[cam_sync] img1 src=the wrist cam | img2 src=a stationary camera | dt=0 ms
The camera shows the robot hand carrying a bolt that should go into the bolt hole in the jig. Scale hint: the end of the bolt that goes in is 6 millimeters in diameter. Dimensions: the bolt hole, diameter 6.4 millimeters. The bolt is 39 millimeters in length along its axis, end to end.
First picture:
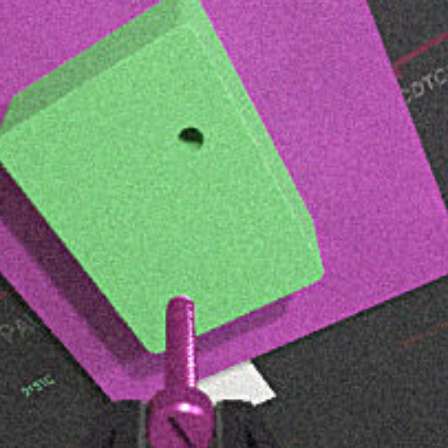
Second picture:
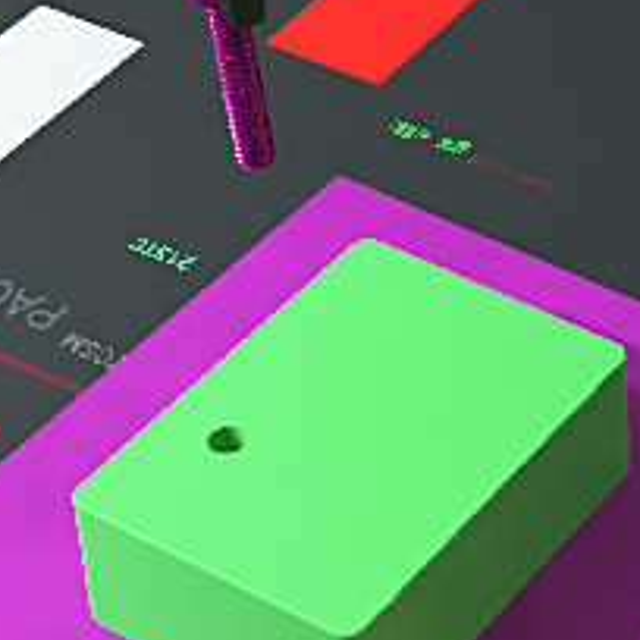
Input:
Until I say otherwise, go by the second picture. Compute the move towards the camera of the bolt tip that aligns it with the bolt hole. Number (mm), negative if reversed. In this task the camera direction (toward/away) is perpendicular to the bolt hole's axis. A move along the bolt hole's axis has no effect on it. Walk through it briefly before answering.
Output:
The second picture: tip at (257, 158), bolt hole at (227, 440)
The first picture: tip at (180, 307), bolt hole at (190, 139)
Let g be the gap along the axis, d the offset away from the second picture's camera, and s the offset to the right in the second picture
s ≈ 9.2 mm
In the second picture it looks 41.3 mm out along the axis: 0.73 g + 0.68 d - 0.01 s = 41.3
In the first picture it looks -1.9 mm across the axis (right is positive): 0.96 d - 0.29 s = -1.9
Solving: g = 56.0 mm, d = 0.8 mm
Answer: +0.8
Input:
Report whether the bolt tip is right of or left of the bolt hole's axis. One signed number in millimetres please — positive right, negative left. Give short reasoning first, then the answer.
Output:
Tip at (257, 158), bolt hole at (227, 440)
Gap along the axis ≈ 55.9 mm
Pushed straight in, it lands at (284, 428)
Its miss has a component of 58.4 px right
Scale that way ≈ 6.32 px/mm
Offset = 58.4 / 6.32 = 9.2 mm
Answer: +9.2
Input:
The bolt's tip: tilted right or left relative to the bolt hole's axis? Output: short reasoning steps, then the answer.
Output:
Tip at (257, 158)
20 mm back along its center line: (236, 54)
If it were straight, that would be at (246, 52)
The difference has a component of 10.4 px left
At about 6.88 px/mm, that's 10.4 / 6.88 = 1.5 mm
Its tail end leans asin(1.5 / 20) = 4° that way, so its tip points right
Answer: Right
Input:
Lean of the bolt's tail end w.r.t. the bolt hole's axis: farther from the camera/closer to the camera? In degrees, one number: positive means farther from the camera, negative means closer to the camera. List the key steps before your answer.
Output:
Tip at (257, 158)
20 mm back along its center line: (236, 54)
If it were straight, that would be at (246, 52)
The difference has a component of 0.9 px closer to the camera
At about 3.98 px/mm, that's 0.9 / 3.98 = 0.2 mm
Its tail end leans asin(0.2 / 20) = 1° that way, so its tip points farther from the camera
Answer: -1
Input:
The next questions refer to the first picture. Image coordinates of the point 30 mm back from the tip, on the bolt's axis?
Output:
(180, 400)
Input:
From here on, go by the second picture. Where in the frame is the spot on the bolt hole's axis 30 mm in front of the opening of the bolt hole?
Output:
(210, 299)
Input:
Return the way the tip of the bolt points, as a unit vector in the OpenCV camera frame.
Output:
[0.04, 0.81, 0.59]
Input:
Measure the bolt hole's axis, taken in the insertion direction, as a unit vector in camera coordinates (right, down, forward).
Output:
[-0.03, 0.83, 0.56]
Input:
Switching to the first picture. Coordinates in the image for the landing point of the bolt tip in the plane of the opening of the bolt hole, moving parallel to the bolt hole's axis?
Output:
(182, 175)
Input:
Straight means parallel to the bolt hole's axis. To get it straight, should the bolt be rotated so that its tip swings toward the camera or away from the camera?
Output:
Toward the camera
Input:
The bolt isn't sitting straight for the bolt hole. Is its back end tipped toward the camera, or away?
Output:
Toward
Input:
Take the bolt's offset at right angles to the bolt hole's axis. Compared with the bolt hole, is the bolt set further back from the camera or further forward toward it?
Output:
Further back
